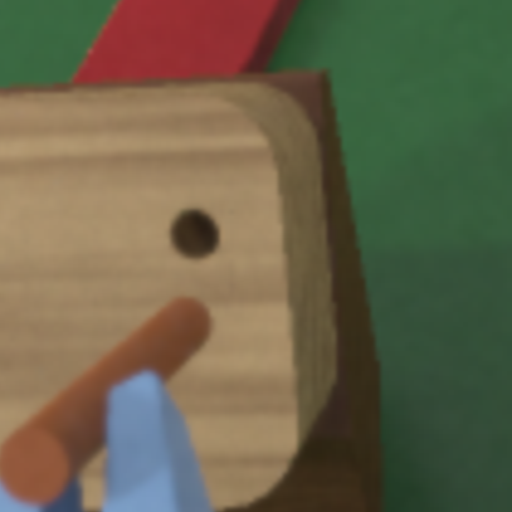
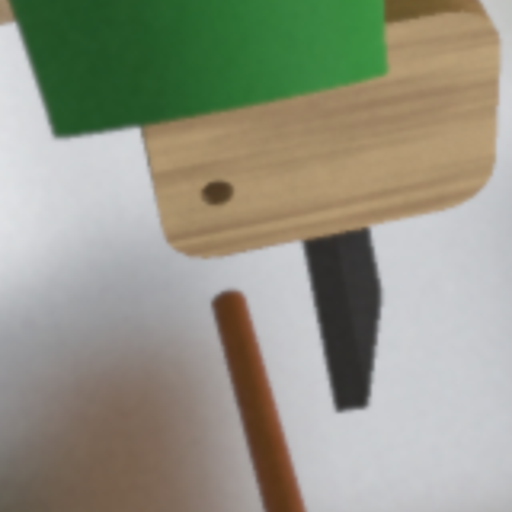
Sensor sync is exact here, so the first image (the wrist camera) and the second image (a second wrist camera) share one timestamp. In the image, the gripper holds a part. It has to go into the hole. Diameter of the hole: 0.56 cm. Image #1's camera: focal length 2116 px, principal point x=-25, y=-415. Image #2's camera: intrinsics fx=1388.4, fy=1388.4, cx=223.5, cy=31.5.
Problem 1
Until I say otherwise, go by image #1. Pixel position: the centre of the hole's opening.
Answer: x=195, y=235
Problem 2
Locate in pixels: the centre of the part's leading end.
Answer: x=186, y=323
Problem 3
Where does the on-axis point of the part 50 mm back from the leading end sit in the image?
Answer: x=80, y=421
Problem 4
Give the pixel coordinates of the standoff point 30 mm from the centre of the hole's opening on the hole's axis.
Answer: x=149, y=263
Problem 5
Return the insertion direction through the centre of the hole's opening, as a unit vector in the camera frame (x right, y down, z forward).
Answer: [0.25, 0.19, 0.95]
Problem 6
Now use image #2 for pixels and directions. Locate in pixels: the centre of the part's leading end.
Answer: x=228, y=301
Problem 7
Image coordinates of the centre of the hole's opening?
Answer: x=216, y=193
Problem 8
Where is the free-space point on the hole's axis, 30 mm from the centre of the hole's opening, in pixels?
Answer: x=253, y=332
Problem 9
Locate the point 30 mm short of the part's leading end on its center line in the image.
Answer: x=274, y=471
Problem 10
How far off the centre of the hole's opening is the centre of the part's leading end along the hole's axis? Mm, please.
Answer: 28 mm
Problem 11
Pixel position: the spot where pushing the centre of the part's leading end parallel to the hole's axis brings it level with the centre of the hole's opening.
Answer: x=195, y=171
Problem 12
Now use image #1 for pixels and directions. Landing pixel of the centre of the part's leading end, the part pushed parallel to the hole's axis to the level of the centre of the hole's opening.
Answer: x=225, y=289
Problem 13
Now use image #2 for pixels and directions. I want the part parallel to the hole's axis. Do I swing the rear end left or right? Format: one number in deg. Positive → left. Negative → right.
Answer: 0.6
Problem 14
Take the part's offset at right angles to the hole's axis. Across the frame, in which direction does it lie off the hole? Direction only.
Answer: left
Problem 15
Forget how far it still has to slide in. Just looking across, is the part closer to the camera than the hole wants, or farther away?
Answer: closer
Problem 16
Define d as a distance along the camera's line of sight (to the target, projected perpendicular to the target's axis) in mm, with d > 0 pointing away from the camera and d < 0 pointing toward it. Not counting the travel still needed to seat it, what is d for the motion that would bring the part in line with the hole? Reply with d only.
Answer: 6
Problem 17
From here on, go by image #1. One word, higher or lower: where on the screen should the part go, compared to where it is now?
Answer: higher
